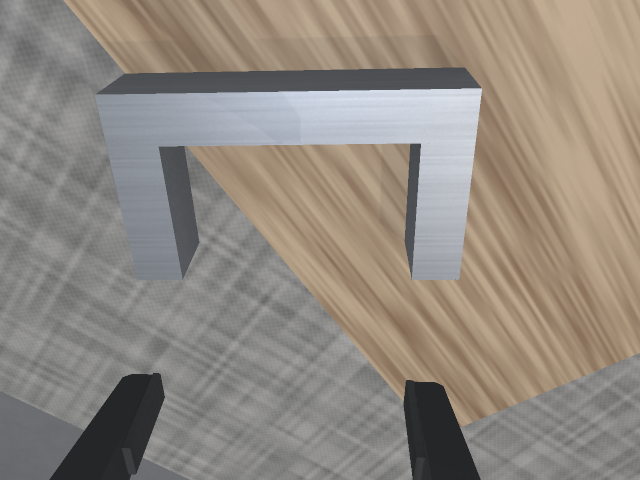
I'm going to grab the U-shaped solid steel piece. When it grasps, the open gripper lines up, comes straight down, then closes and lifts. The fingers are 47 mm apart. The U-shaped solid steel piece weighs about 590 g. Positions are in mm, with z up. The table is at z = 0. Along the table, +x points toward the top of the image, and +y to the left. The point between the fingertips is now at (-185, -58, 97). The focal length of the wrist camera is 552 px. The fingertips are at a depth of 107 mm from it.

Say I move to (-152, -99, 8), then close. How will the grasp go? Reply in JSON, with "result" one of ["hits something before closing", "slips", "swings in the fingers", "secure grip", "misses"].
{"result": "hits something before closing"}

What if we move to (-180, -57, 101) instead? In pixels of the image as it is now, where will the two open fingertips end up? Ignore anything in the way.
(151, 375) and (405, 382)

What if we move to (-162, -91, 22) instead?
(337, 140) and (501, 142)
